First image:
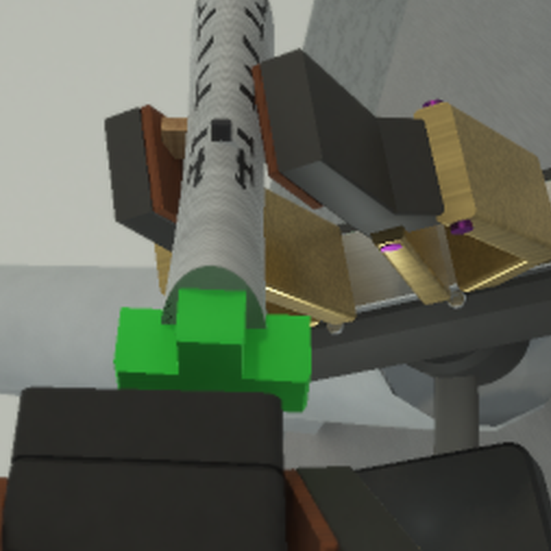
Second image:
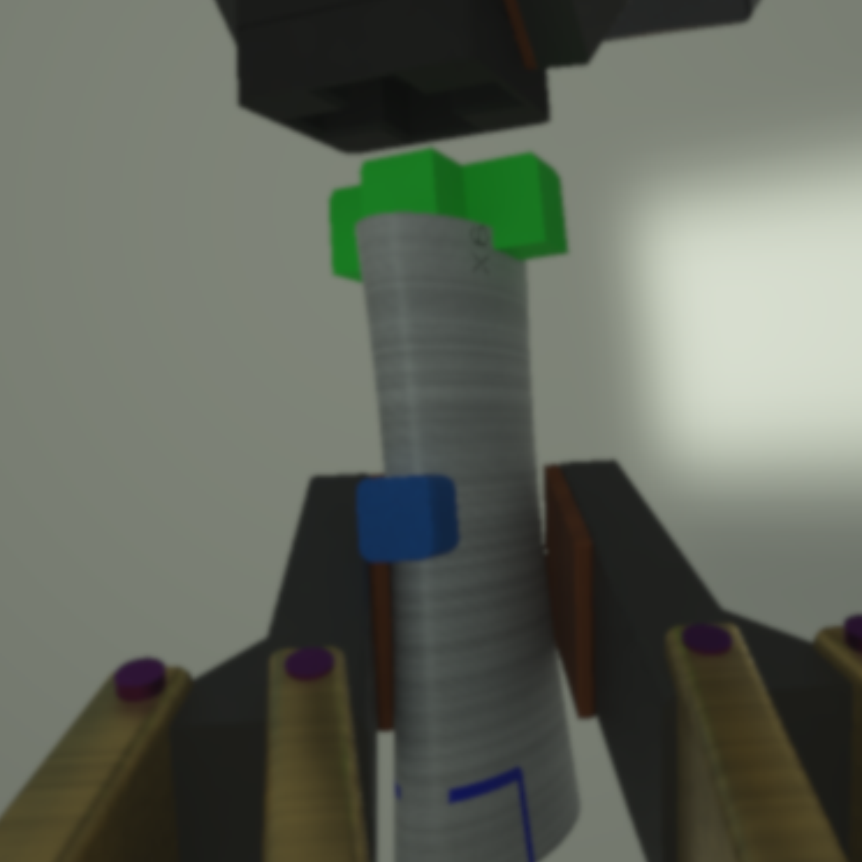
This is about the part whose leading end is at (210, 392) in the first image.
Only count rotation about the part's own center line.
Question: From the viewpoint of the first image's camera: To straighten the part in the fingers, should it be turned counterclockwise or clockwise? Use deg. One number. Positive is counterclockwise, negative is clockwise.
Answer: 26
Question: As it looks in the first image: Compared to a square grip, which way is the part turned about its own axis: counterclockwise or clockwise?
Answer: clockwise
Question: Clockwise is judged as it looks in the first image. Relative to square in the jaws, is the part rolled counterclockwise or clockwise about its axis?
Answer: clockwise
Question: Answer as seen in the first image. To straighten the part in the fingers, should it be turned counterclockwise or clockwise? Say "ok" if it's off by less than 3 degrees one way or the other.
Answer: counterclockwise
